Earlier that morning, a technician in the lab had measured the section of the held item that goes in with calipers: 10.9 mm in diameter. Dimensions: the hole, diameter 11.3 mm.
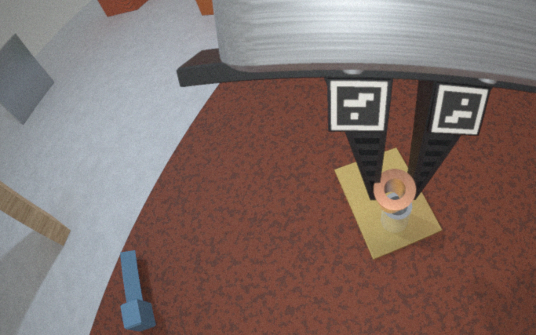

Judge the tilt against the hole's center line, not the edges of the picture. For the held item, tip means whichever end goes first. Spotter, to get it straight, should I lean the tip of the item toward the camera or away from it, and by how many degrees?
Toward the camera, 17°
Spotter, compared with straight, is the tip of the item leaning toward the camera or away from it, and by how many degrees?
Away from the camera, 17°
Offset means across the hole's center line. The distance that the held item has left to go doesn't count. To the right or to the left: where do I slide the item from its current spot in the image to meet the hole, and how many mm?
To the right, 3.4 mm
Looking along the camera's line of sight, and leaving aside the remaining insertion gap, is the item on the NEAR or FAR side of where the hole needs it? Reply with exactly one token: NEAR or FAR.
NEAR
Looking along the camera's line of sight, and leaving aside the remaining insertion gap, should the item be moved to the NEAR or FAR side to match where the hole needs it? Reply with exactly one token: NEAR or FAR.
FAR
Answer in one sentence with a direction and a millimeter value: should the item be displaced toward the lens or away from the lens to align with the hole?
It should be displaced 13.2 mm away from the lens.
